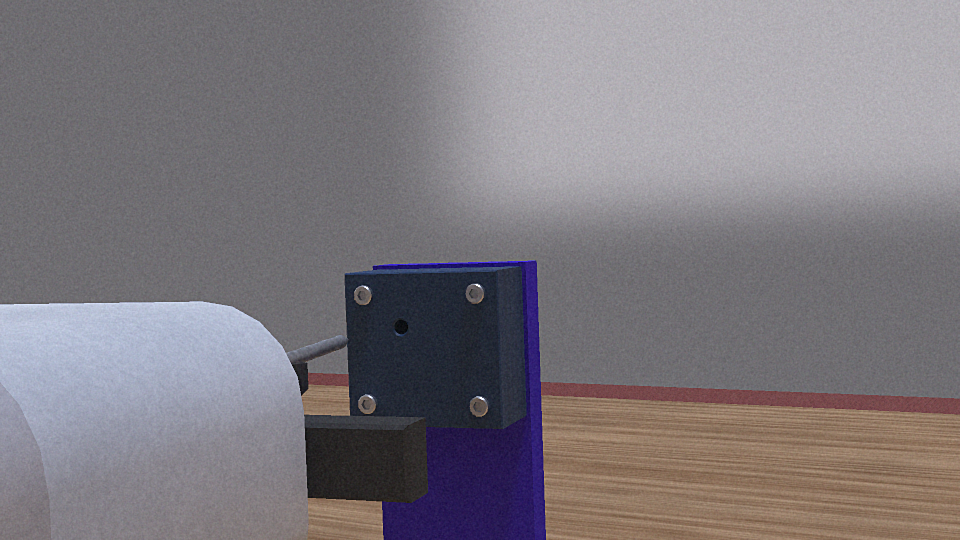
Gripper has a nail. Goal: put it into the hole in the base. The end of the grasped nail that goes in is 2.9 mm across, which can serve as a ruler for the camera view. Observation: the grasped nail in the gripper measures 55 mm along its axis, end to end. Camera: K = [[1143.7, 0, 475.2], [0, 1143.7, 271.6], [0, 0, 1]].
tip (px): (347, 339)
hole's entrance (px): (400, 327)
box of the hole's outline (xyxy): [393, 319, 407, 334]
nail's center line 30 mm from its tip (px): (295, 357)
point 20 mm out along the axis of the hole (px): (366, 335)
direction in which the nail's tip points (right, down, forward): [0.23, -0.06, 0.97]
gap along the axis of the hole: 29.4 mm
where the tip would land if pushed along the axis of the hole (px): (399, 326)
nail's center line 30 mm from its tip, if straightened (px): (280, 355)
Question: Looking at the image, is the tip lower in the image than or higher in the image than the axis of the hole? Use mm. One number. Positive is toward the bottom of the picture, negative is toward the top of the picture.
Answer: -0.1
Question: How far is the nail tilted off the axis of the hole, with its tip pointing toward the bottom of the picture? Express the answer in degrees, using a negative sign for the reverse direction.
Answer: -2
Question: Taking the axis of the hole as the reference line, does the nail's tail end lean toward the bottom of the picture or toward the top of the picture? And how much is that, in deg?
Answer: down, 2°
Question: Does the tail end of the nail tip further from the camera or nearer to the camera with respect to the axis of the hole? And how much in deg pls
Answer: nearer, 6°
